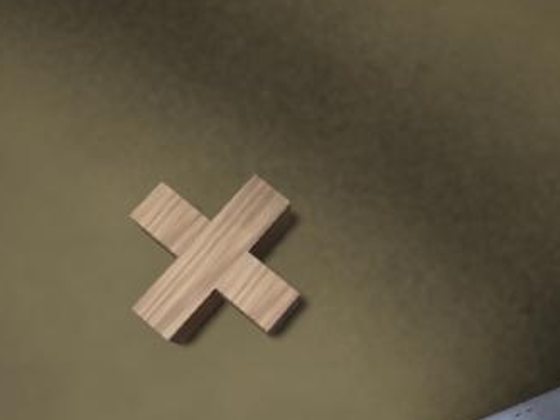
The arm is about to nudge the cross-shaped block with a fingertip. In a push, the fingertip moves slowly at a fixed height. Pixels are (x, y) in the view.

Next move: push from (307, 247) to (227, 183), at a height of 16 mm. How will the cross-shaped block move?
It slides, and turns counterclockwise by about 40° (seen from above).
